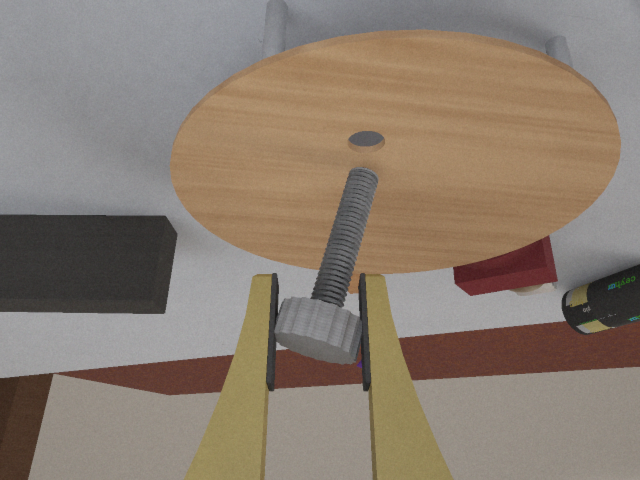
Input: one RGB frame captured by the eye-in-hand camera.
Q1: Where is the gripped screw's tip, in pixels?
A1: (364,175)
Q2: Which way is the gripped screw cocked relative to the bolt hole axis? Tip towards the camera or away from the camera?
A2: away
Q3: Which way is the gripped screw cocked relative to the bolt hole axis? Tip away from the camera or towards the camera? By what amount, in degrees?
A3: away, 2 degrees
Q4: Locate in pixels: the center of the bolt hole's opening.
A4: (366,142)
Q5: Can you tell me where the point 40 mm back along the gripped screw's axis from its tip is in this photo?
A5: (320,323)
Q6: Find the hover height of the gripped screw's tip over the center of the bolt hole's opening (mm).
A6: 3.0 mm
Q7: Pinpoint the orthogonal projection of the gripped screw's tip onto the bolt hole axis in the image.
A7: (366,152)
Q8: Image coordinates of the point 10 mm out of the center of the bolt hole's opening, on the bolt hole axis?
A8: (366,178)
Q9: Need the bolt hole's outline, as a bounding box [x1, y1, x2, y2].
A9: [347, 130, 385, 153]
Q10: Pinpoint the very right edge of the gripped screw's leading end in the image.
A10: (378,178)
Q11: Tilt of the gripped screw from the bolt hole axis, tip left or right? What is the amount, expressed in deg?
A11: right, 15 degrees
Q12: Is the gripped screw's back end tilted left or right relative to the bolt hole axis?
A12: left
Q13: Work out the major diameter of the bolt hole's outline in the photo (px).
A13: 38 px
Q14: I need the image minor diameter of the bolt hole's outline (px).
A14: 22 px
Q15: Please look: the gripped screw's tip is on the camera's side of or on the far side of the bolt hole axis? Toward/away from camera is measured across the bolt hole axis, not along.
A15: far side
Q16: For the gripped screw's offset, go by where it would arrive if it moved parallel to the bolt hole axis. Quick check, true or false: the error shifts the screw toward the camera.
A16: False
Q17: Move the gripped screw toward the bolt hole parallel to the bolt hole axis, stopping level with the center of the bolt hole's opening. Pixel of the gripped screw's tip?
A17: (363,165)
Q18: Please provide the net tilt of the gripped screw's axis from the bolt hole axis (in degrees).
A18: 15 degrees
